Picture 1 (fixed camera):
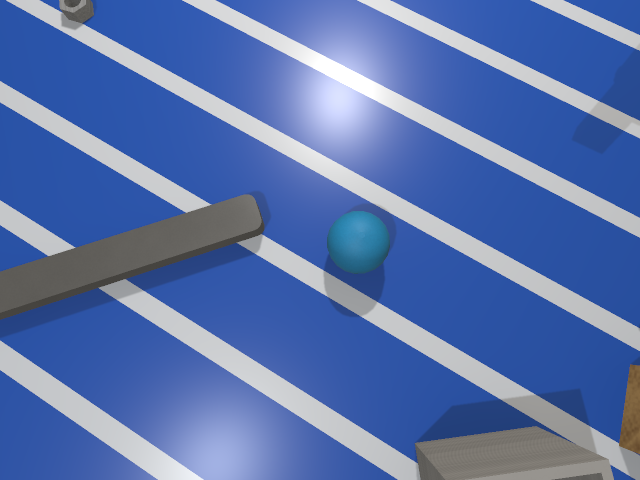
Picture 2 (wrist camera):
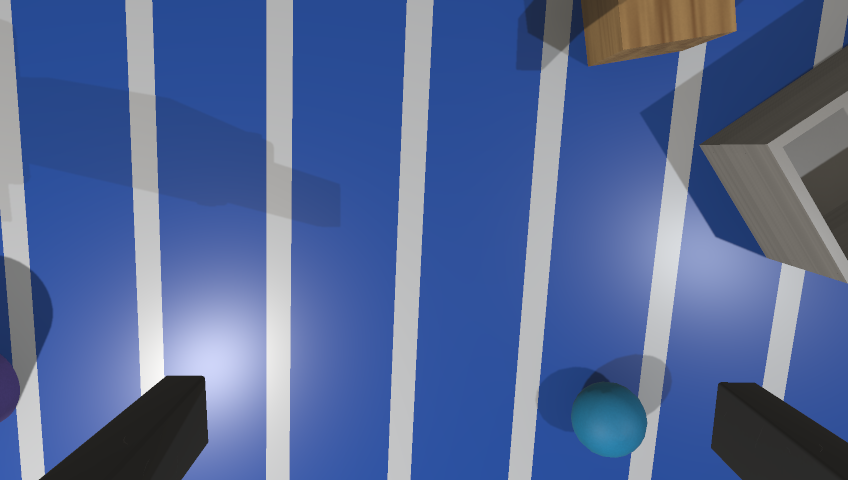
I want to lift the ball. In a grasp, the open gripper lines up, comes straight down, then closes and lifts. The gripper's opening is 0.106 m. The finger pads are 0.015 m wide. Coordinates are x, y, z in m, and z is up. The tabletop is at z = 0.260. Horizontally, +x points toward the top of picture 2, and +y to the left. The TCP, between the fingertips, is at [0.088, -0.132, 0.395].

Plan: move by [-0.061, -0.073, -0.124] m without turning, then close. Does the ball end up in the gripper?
Yes
